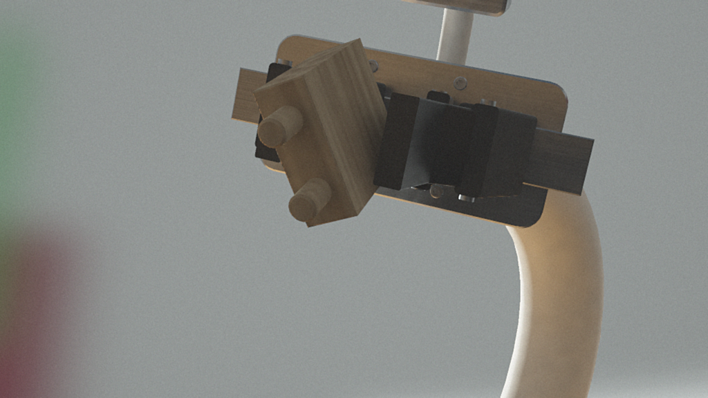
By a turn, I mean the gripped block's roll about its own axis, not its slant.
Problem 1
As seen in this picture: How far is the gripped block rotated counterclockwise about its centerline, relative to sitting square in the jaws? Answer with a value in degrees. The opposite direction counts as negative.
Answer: 28
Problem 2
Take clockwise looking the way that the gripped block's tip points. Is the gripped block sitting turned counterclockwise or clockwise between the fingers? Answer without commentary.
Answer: Clockwise
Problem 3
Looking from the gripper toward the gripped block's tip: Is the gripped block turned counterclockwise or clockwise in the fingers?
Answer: Clockwise
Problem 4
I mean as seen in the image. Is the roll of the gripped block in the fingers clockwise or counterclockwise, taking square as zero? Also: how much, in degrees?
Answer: Counterclockwise, 28°
